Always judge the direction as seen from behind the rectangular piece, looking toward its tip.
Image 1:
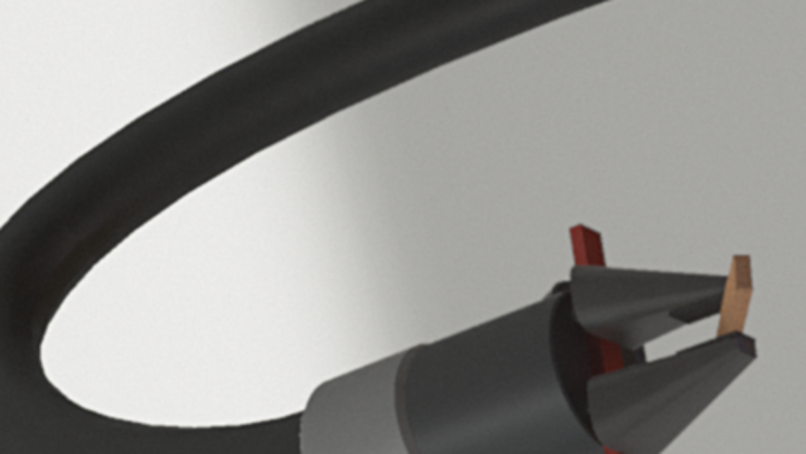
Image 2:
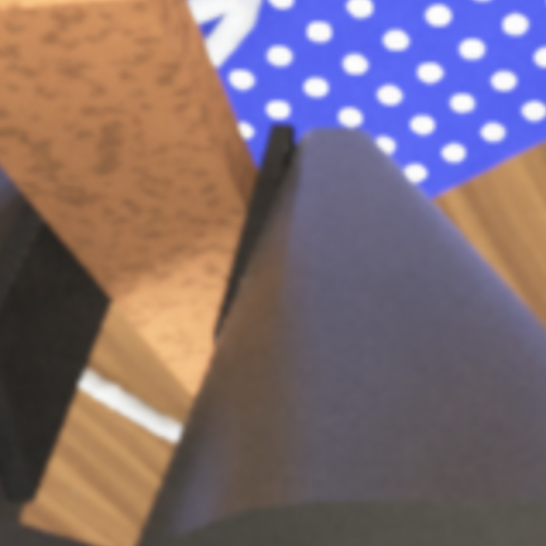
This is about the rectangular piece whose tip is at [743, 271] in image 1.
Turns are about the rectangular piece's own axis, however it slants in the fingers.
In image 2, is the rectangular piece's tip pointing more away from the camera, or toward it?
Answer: Away

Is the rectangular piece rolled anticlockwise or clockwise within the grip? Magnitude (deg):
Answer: Anticlockwise, 6 degrees

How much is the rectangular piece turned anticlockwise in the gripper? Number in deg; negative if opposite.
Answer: 6
